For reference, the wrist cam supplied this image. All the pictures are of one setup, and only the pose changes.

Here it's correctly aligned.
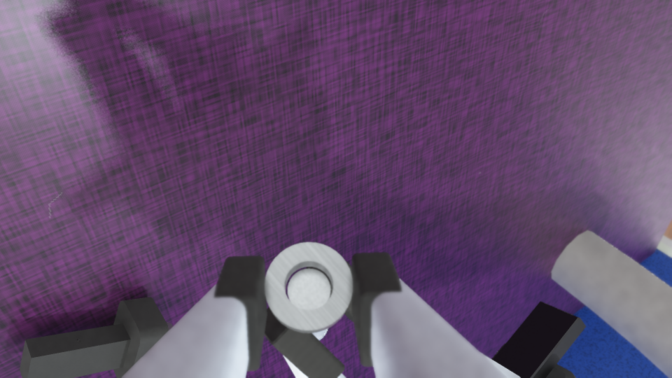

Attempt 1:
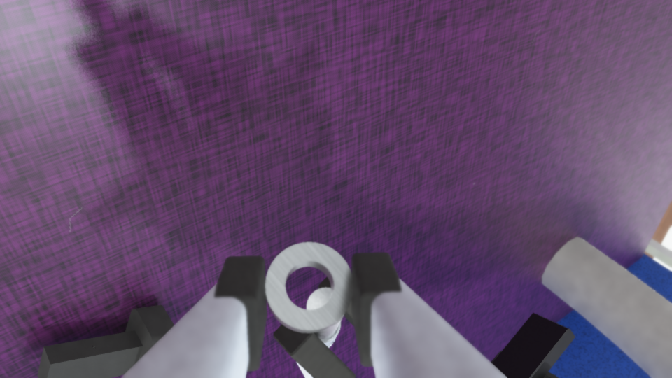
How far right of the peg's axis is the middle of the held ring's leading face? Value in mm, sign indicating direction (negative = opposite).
-5.2
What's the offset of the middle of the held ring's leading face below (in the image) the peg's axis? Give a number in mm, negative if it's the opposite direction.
-2.0
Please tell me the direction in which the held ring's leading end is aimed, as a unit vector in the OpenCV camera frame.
[-0.11, 0.34, 0.93]

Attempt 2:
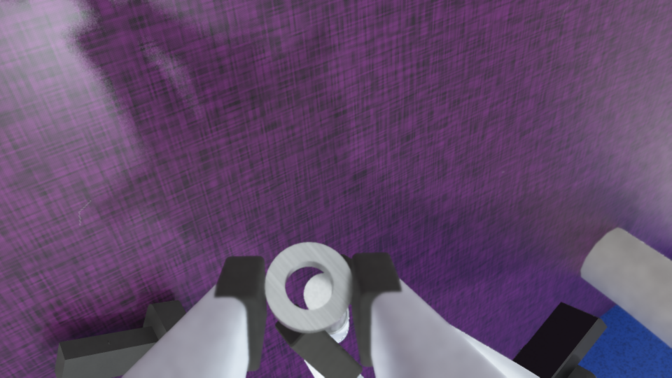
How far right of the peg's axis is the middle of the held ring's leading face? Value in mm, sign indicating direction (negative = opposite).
-4.0
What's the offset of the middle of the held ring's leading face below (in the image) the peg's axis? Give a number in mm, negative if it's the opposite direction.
-0.4
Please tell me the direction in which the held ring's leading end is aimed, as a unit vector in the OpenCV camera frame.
[-0.08, 0.34, 0.94]

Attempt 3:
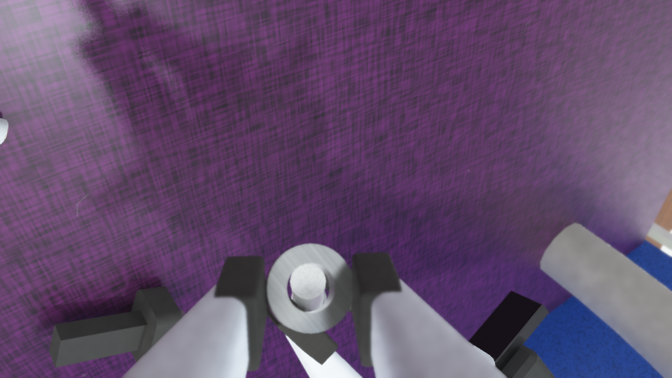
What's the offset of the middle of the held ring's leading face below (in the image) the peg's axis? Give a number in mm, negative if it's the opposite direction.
+6.7
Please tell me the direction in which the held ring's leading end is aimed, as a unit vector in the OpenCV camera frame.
[-0.22, 0.18, 0.96]
